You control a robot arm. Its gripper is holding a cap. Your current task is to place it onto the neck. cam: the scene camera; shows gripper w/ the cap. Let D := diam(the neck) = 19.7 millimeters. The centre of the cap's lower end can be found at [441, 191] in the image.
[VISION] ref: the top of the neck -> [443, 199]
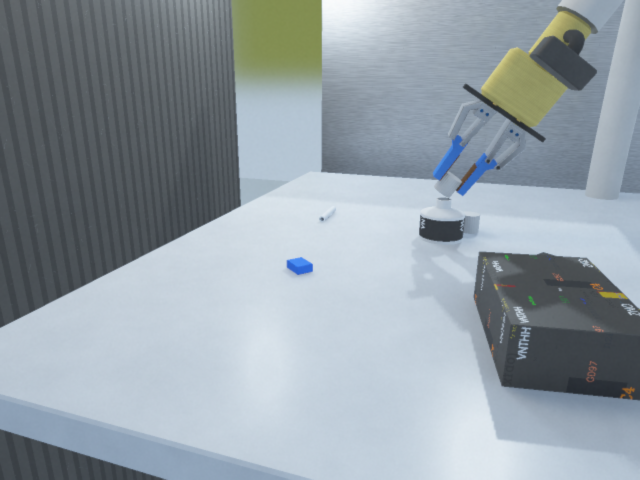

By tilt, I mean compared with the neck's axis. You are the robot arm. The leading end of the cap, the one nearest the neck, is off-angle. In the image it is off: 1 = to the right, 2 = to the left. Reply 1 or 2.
2
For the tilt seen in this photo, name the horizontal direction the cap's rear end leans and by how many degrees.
Right, 32°
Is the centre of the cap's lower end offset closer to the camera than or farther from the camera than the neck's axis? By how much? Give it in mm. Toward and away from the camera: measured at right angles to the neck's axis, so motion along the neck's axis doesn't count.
Unclear from this view: somewhere between 4.0 mm farther and 28.0 mm farther. I'd look again from closer, or from another side.
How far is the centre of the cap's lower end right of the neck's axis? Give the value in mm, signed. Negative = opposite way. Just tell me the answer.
-3.4
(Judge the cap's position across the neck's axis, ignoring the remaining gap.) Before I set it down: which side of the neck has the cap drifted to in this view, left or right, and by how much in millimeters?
Left, 3.4 millimeters
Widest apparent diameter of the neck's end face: 16 px
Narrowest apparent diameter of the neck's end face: 3 px
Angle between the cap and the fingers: 0 deg
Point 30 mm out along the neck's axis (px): [445, 176]
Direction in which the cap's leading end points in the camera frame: [-0.52, 0.75, 0.42]
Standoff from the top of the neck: 7.0 mm
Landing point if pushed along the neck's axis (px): [441, 197]
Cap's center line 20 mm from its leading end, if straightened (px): [443, 176]
